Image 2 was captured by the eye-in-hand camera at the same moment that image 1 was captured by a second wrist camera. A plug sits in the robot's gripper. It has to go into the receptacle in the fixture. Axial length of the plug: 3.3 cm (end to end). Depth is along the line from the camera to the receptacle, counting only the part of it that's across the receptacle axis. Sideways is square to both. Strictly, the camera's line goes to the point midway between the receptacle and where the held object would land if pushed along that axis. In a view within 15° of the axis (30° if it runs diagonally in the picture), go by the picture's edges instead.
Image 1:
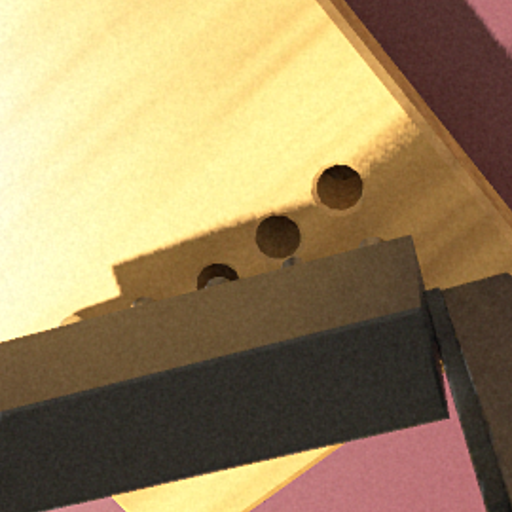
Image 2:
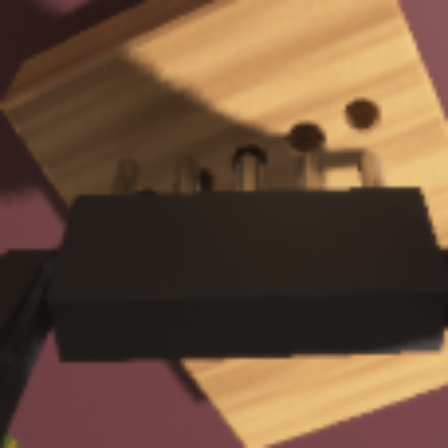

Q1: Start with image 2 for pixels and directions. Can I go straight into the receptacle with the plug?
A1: Not yet. Turn the plug 24° counterclockwise, as seen from its tail end. Then slide it straight in.
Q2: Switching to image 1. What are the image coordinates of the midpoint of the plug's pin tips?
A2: (219, 291)
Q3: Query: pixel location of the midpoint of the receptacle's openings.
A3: (218, 286)
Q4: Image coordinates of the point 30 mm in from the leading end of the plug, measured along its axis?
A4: (174, 412)
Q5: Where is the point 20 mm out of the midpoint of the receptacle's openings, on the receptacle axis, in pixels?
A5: (190, 359)
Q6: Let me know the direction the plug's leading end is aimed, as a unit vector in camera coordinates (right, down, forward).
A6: [0.09, -0.37, 0.92]
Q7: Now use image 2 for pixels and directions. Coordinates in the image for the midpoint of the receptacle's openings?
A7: (250, 161)
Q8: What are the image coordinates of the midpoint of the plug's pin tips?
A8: (248, 164)
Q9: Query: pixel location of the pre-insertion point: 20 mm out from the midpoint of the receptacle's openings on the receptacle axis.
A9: (251, 247)
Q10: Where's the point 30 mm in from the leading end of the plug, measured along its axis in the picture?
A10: (248, 309)
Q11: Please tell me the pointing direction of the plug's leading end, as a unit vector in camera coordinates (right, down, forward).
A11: [-0.05, -0.59, 0.80]
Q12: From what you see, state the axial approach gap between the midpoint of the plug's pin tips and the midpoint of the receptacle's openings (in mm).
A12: 1 mm
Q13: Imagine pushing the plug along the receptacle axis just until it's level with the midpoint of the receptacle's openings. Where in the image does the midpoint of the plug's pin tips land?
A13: (248, 159)
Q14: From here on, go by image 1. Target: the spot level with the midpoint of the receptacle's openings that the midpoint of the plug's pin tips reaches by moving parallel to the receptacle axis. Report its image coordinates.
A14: (221, 287)
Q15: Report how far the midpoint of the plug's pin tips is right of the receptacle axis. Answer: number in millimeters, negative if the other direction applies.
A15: 0
